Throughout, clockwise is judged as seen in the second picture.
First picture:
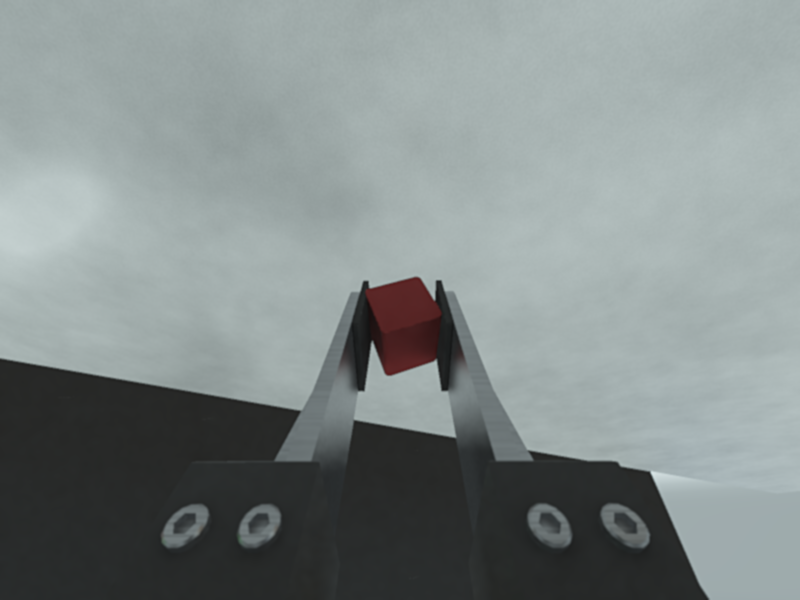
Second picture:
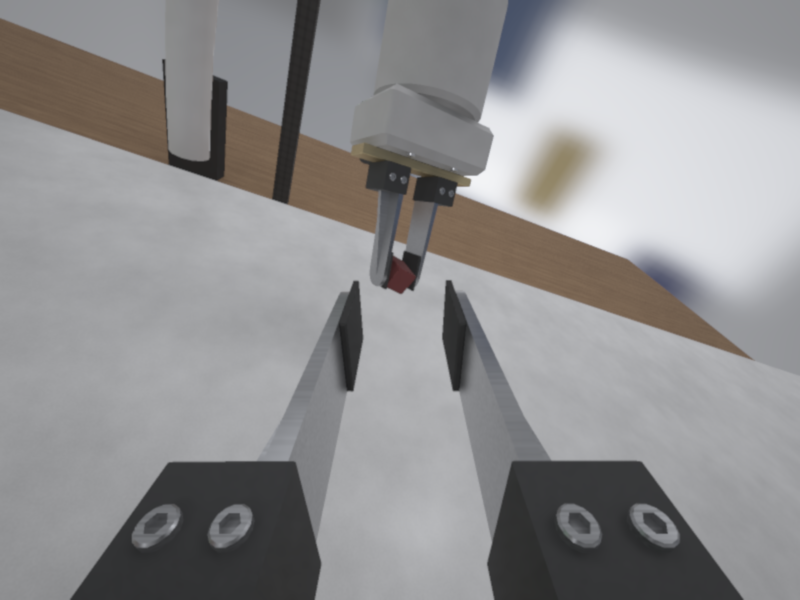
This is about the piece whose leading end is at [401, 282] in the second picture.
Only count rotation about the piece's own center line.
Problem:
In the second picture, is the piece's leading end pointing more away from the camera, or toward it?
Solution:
toward
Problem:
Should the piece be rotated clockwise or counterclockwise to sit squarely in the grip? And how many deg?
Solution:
20.2° counterclockwise
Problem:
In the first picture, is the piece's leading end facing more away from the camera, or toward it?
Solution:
away
